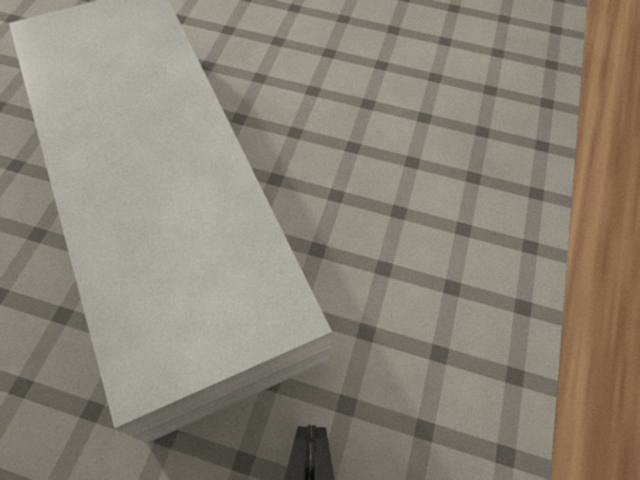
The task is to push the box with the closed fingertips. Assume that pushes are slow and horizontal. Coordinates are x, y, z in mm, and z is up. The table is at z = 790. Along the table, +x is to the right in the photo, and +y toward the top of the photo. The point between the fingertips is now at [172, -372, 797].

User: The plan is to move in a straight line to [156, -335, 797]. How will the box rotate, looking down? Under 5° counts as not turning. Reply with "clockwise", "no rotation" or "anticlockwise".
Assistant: no rotation

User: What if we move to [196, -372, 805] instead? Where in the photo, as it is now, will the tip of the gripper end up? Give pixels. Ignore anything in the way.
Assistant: [401, 442]

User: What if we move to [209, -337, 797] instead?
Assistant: [429, 324]
